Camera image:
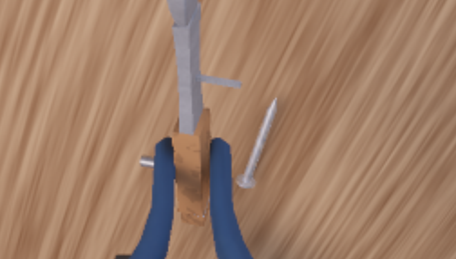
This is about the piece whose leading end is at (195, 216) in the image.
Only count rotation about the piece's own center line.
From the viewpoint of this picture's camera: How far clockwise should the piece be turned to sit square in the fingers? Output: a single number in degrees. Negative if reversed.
-15
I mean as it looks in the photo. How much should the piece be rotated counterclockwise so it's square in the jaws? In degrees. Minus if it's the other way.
+15
